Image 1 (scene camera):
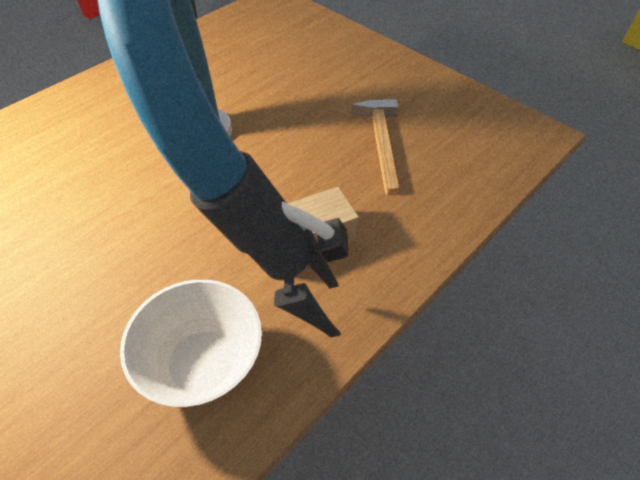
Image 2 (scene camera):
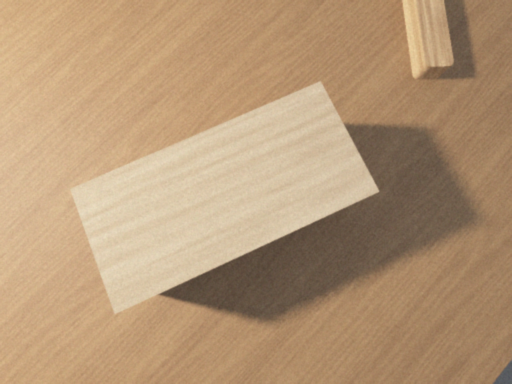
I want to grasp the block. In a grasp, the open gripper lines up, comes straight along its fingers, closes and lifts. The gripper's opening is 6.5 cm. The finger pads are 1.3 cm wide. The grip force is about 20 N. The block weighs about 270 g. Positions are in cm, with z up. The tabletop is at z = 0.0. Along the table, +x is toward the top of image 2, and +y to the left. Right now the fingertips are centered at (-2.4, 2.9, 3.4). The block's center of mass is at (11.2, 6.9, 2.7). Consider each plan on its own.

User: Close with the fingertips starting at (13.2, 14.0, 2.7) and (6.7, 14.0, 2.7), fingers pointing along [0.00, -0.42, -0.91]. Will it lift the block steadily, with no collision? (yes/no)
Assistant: no

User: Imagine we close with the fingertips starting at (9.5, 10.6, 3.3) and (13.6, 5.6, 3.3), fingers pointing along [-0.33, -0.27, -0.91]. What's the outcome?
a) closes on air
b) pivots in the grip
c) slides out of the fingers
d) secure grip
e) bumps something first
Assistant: e

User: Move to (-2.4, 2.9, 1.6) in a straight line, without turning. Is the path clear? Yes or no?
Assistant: Yes

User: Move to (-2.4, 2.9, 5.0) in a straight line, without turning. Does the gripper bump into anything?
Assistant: No

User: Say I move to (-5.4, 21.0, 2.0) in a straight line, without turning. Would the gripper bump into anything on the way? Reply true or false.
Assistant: true

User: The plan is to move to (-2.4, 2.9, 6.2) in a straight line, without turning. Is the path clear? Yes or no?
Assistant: Yes
